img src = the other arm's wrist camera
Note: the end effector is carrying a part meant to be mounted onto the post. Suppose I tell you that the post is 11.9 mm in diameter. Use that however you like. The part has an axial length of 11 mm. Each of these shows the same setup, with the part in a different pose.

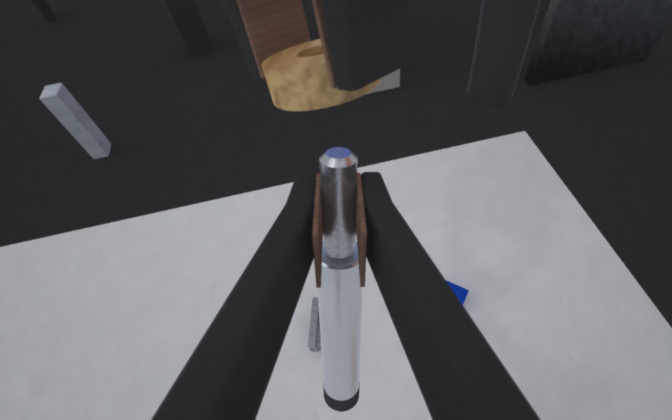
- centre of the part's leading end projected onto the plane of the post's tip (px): (328, 140)
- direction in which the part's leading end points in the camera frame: [0.21, 0.81, 0.55]

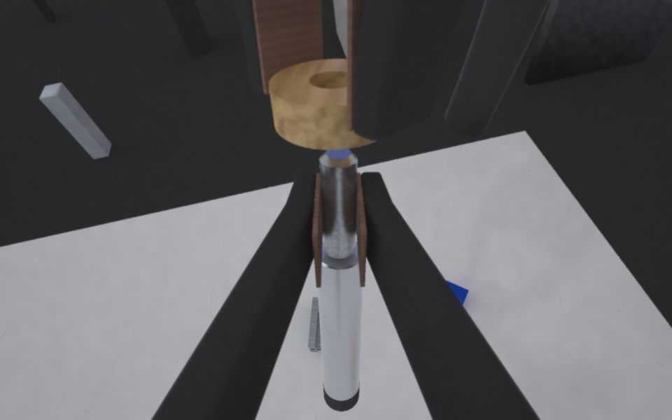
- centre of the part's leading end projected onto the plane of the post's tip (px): (335, 160)
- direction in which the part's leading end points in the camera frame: [0.03, 0.78, 0.62]

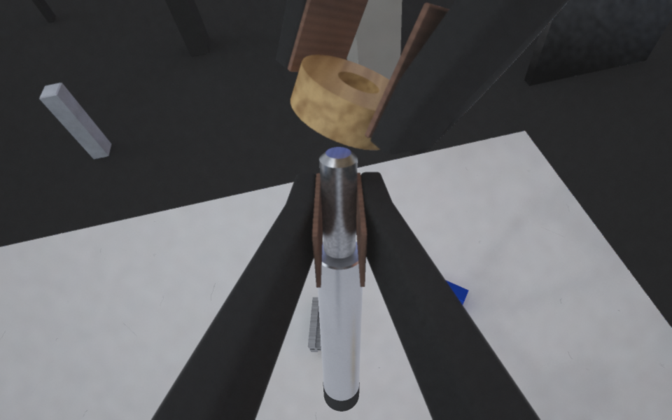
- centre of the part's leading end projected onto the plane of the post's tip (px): (344, 150)
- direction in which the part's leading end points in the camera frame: [-0.34, 0.74, 0.58]

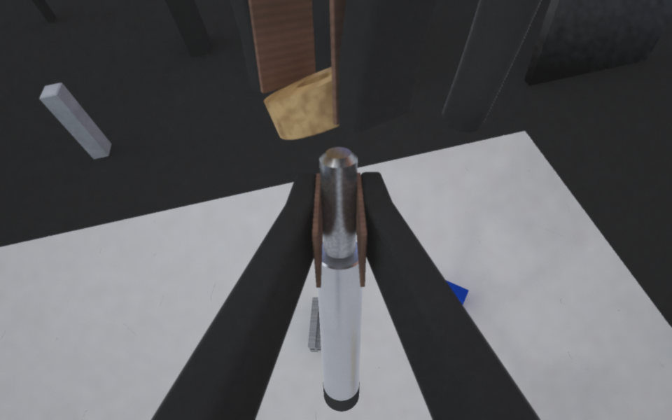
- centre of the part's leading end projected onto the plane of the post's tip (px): (330, 145)
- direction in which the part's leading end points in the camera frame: [0.35, 0.84, 0.42]

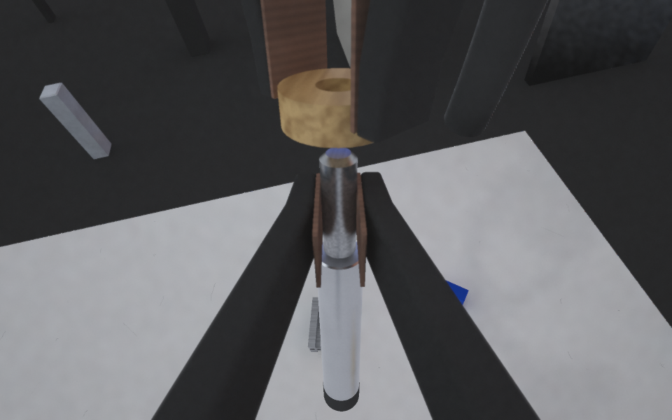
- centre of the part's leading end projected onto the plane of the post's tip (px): (338, 152)
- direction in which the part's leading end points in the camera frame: [0.01, 0.82, 0.57]

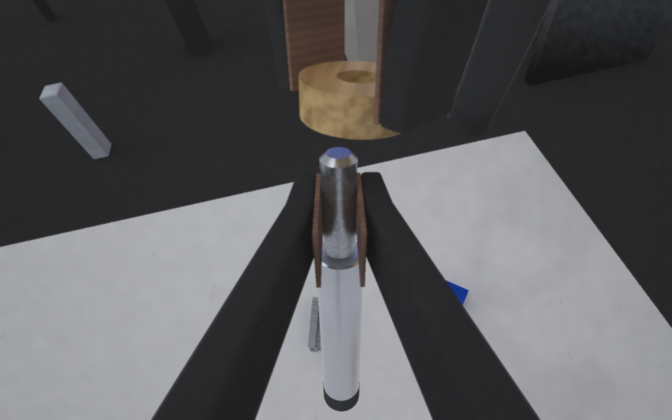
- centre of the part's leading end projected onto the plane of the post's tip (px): (355, 150)
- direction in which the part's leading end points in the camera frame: [-0.03, 0.82, 0.57]

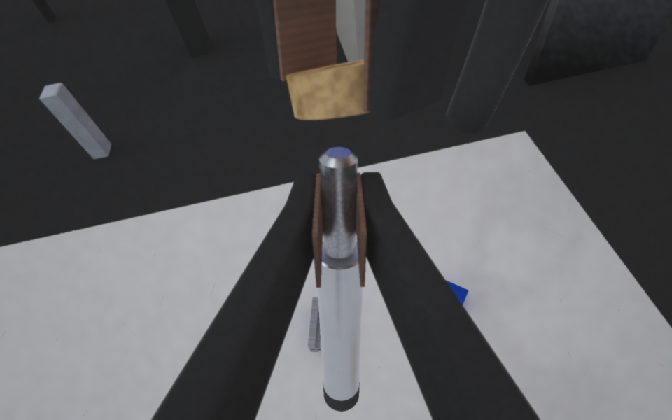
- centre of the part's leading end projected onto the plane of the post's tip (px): (350, 151)
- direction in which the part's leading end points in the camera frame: [0.16, 0.91, 0.37]

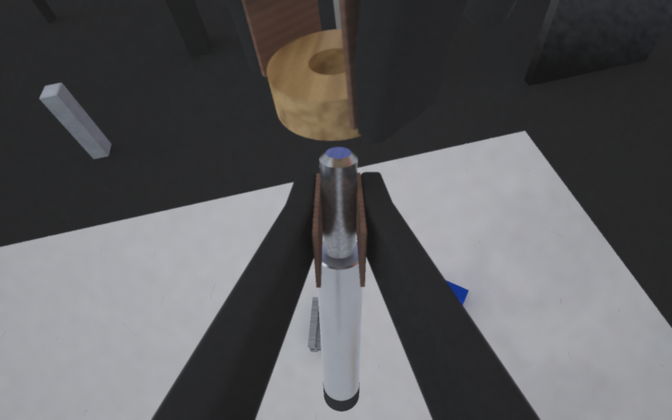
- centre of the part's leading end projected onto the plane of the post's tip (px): (338, 161)
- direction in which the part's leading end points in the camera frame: [0.10, 0.64, 0.76]
